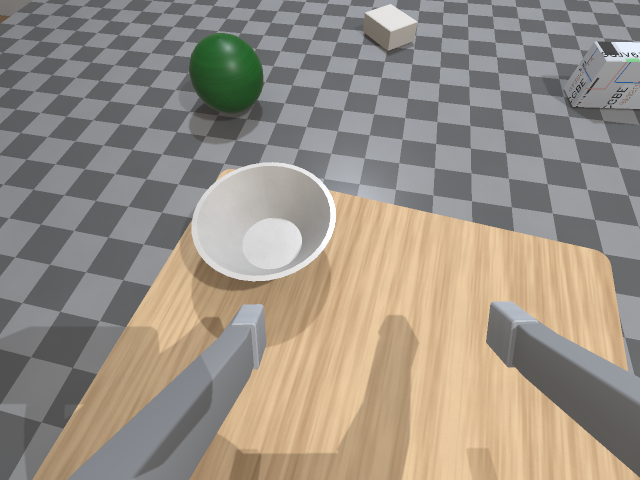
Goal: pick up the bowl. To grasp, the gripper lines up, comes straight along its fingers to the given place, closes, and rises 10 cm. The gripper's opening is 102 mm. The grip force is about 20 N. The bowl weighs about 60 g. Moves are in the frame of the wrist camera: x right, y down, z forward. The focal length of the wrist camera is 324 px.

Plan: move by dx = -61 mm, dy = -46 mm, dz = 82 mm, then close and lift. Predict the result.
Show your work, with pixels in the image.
Open fingertips: (199, 231) and (342, 228)
Their height above the table: 17 mm
Way in: clear.
The fingers overlap it by 40 mm from their tips.
Width at the pads: 89 mm
Once gripped, the pads press on it about 30° from head-on.
Weight: about 60 g
Center of mass: (269, 232)
The pads can hold that.
Answer: It's held firmly, and lifts cleanly.
